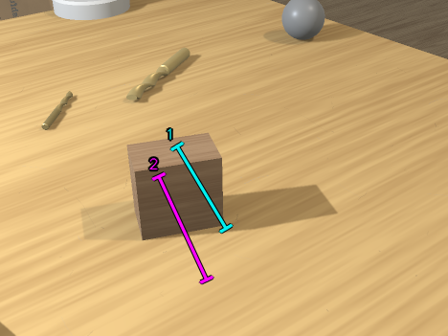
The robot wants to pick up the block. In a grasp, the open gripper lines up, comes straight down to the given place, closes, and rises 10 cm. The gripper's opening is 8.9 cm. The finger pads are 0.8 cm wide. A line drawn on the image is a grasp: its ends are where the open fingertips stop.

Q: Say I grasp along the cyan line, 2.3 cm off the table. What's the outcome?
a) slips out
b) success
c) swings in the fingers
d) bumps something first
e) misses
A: b
